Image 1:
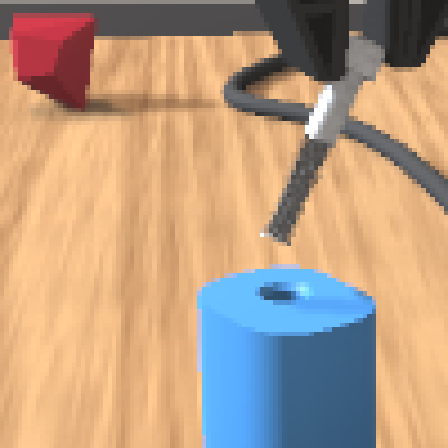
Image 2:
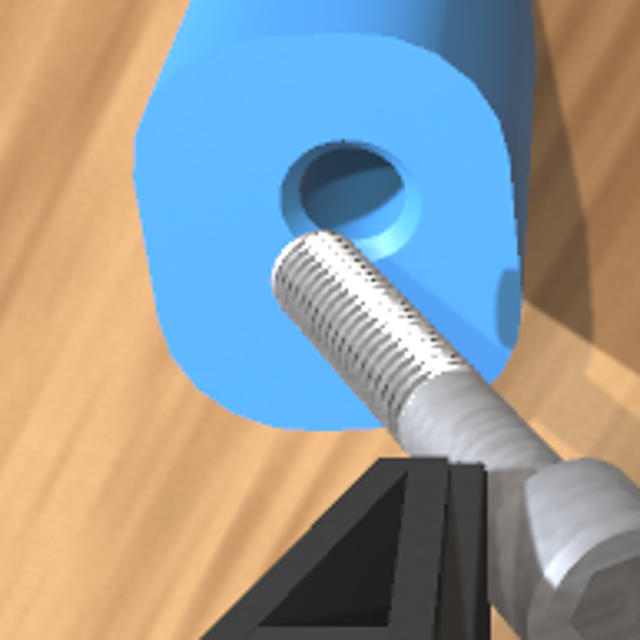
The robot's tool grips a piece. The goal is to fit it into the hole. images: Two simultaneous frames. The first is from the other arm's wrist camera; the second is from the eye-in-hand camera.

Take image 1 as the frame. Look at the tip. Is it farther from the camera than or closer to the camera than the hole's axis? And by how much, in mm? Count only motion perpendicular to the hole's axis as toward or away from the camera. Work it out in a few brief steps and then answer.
Image 1: tip at (275, 240), hole at (284, 291)
Image 2: tip at (313, 271), hole at (350, 202)
Let g be the gap along the axis, d the offset away from image 1's camera, and s the offset to the right in image 1
s ≈ -1.4 mm
In image 1 it looks 8.8 mm out along the axis: 0.93 g + 0.36 d = 8.8
In image 2 it looks 4.6 mm out along the axis: 0.51 g - 0.82 d + 0.25 s = 4.6
Solving: g = 9.5 mm, d = -0.1 mm
Final answer: 0.1 mm closer
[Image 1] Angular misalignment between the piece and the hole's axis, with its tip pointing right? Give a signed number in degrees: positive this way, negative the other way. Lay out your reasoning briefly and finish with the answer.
Tip at (275, 240)
30 mm back along its center line: (345, 78)
If it were straight, that would be at (271, 68)
The difference has a component of 75.2 px right
At about 5.96 px/mm, that's 75.2 / 5.96 = 12.6 mm
Its back end leans asin(12.6 / 30) = 25° that way, so its tip points left
Final answer: -25
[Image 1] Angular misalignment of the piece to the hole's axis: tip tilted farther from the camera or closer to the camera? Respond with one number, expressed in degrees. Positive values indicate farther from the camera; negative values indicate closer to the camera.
-18
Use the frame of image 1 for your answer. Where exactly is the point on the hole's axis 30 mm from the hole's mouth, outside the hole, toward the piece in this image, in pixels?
(281, 122)
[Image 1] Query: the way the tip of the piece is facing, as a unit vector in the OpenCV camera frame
[-0.40, 0.92, -0.05]
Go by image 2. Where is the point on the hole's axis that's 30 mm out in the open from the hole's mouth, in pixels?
(291, 481)
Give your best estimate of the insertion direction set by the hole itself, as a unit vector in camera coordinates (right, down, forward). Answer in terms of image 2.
[0.00, -0.42, 0.91]
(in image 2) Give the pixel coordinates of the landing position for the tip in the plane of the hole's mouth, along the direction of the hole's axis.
(330, 195)
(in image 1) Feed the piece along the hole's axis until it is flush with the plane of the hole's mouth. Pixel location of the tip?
(276, 292)
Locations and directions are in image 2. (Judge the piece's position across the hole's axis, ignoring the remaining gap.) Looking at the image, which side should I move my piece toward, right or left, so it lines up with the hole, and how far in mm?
Right, 1.4 mm
